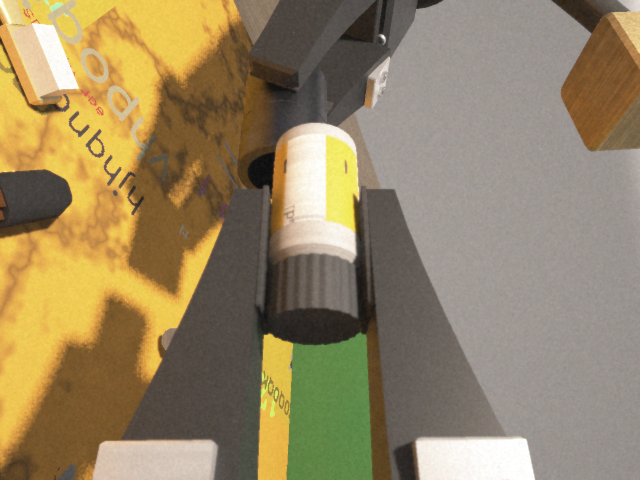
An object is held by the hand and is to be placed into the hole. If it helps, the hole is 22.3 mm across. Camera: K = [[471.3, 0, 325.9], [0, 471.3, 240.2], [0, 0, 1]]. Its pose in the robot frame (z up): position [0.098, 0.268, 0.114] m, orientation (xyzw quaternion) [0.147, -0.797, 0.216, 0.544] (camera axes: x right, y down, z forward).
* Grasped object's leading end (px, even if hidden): [316, 147]
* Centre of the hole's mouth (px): [283, 175]
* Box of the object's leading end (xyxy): [284, 123, 348, 169]
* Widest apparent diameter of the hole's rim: 71 px
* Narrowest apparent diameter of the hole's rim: 44 px
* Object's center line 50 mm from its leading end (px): [314, 324]
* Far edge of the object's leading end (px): [314, 169]
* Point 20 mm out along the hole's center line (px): [280, 229]
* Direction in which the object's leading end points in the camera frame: [0.00, -0.84, 0.54]
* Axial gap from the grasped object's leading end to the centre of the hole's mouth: 9.1 mm
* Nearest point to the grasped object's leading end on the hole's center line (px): [282, 198]
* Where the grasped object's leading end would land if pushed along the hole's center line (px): [316, 122]
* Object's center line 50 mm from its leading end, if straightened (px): [316, 328]
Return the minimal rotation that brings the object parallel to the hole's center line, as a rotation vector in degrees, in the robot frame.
[0, 0, 2]
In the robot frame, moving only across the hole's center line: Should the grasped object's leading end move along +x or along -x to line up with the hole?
-x
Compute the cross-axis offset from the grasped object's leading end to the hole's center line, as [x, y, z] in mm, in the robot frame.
[-17.4, 0.2, -18.5]
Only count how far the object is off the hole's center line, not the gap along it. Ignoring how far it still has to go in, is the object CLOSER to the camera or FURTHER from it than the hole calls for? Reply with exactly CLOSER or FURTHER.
CLOSER
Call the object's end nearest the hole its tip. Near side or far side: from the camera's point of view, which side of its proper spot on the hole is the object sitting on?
Near side
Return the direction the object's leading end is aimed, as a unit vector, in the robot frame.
[-0.04, -1.00, -0.02]
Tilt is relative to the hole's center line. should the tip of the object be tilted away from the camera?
no
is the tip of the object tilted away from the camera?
yes
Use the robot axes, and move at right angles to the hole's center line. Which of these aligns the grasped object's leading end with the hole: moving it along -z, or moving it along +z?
-z
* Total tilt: 2.4 degrees
